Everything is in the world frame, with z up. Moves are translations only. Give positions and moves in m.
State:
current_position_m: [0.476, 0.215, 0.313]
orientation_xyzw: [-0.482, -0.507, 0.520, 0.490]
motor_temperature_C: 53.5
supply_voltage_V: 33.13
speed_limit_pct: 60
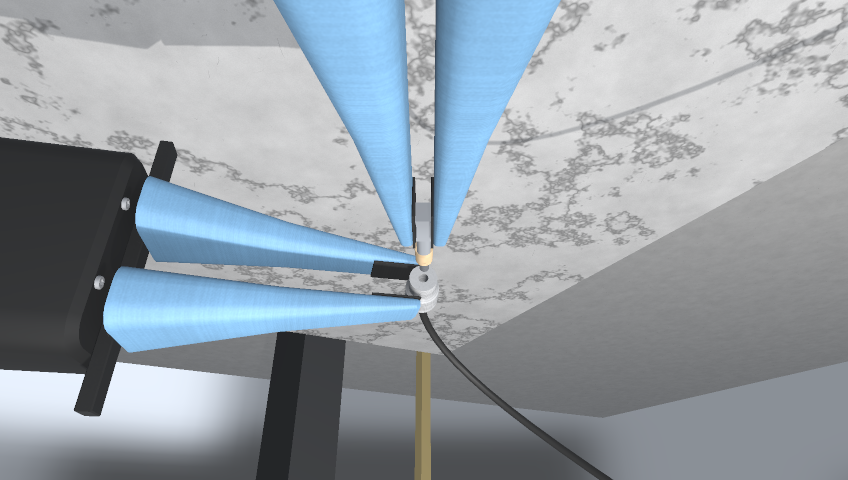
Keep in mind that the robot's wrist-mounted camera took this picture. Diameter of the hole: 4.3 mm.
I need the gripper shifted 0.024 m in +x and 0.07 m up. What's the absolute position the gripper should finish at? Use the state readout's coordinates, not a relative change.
[0.500, 0.215, 0.383]
